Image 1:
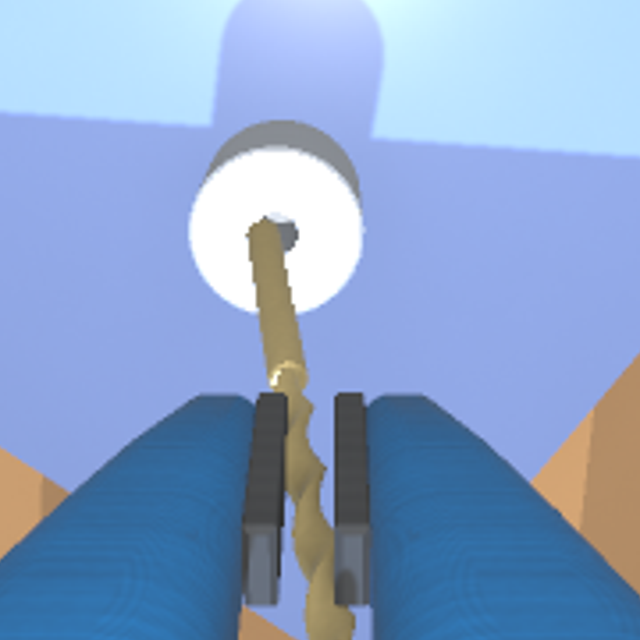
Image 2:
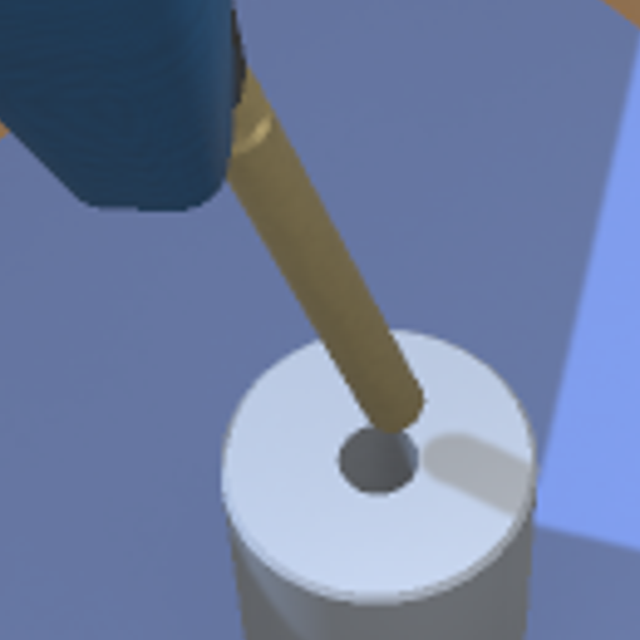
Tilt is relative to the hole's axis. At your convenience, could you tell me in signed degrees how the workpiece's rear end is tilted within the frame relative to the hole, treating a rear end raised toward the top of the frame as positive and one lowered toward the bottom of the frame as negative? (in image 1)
-14°

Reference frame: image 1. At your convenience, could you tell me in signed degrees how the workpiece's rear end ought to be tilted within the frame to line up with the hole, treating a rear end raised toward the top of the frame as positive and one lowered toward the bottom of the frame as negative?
+14°

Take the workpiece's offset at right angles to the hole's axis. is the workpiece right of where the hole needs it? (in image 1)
no

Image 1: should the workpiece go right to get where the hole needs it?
yes

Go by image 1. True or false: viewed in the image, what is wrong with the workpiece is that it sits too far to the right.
False

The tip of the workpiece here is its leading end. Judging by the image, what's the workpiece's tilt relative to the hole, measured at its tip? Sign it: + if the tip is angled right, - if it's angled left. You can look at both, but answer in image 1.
-7°

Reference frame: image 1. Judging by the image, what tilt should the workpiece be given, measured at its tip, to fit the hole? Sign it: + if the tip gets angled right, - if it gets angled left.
7°

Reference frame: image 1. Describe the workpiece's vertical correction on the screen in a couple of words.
Move it down

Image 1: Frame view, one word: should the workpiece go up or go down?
down

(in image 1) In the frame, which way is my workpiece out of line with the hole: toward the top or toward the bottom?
top
